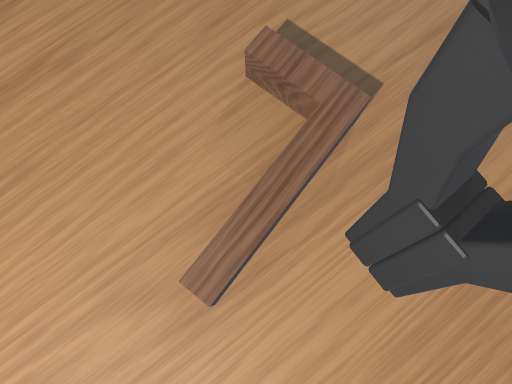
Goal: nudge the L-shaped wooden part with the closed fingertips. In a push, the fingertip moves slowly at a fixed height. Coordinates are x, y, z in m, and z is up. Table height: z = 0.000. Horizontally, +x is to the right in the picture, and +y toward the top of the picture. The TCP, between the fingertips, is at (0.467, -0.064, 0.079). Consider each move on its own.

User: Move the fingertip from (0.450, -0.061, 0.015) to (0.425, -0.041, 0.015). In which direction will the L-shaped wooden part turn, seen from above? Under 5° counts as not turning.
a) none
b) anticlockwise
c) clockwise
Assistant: c

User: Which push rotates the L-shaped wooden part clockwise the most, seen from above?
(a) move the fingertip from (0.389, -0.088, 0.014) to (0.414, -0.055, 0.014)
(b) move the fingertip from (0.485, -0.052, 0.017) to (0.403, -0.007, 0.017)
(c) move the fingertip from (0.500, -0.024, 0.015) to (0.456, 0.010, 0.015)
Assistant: (b)

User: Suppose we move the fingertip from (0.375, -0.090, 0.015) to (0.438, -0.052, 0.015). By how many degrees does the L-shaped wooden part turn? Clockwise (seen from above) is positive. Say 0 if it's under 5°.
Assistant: -18
